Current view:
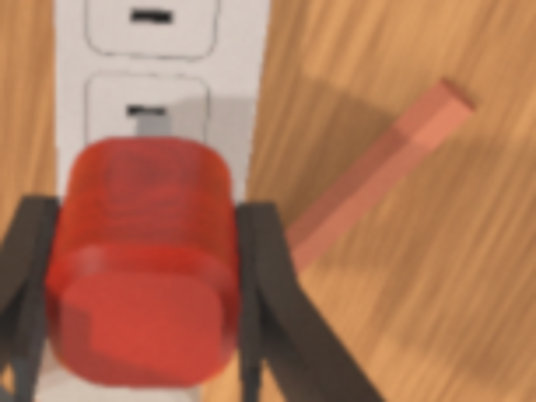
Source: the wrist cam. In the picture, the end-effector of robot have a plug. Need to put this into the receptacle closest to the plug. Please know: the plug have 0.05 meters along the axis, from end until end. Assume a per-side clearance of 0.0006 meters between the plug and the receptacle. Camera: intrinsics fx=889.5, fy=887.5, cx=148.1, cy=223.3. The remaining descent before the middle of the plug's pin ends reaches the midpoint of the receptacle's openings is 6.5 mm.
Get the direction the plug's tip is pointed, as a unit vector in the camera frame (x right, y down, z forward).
[0.04, -0.59, 0.81]
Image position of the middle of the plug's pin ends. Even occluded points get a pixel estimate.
[154, 147]
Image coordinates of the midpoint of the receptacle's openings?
[145, 141]
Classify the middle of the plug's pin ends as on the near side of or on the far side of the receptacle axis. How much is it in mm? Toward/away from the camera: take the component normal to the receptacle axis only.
near side, 2.8 mm
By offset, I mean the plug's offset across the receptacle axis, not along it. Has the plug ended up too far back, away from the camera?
No
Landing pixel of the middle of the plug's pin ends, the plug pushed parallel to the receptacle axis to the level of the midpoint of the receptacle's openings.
[155, 129]
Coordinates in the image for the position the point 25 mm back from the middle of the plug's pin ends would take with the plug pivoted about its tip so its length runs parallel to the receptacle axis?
[148, 227]
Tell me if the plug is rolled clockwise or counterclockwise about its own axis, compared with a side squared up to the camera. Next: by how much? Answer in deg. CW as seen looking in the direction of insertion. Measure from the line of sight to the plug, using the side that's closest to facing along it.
counterclockwise, 3°
